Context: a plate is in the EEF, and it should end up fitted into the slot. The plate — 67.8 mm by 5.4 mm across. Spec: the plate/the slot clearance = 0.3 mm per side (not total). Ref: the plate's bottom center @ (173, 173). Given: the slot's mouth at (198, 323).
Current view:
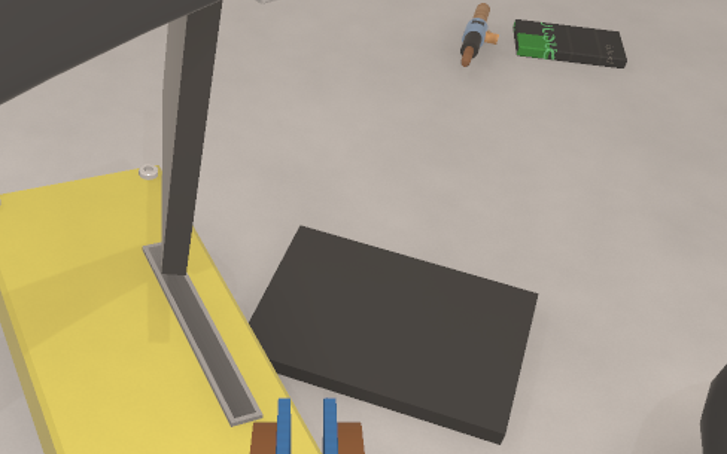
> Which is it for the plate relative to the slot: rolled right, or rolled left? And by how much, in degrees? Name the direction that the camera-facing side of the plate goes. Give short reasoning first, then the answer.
Across its bottom, its midline runs from (161, 172) to (184, 174)
Matched to the slot, that would run from (162, 175) to (183, 172)
So it's rolled about 19° left
So: Left, 19°
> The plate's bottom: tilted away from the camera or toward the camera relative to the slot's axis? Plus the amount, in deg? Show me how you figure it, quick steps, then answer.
Bottom at (173, 173)
30 mm back along its center line: (185, 59)
If it were straight, that would be at (174, 55)
The difference has a component of 3.6 px toward the camera
At about 2.49 px/mm, that's 3.6 / 2.49 = 1.4 mm
Its tail end leans asin(1.4 / 30) = 3° that way, so its bottom points away from the camera
So: Away, 3°
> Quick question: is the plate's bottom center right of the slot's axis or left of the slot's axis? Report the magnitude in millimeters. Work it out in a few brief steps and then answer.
Bottom at (173, 173), slot at (198, 323)
Gap along the axis ≈ 44.6 mm
Pushed straight in, it lands at (172, 308)
Its miss has a component of 26.0 px left
Scale that way ≈ 3.61 px/mm
Offset = 26.0 / 3.61 = 7.2 mm
So: Left, 7.2 mm
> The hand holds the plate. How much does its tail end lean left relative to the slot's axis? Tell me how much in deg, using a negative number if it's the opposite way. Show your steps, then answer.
Bottom at (173, 173)
30 mm back along its center line: (185, 59)
If it were straight, that would be at (174, 55)
The difference has a component of 11.1 px right
At about 4.73 px/mm, that's 11.1 / 4.73 = 2.3 mm
Its tail end leans asin(2.3 / 30) = 4° that way, so its bottom points left
So: -4
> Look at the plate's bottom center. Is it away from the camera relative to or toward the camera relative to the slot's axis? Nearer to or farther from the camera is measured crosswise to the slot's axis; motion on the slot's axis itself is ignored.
Away
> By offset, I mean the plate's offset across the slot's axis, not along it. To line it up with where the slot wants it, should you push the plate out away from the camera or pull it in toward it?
Pull in
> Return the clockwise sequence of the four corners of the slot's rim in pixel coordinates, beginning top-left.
(147, 247), (167, 243), (256, 412), (234, 418)
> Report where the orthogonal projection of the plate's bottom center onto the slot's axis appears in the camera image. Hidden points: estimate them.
(203, 189)
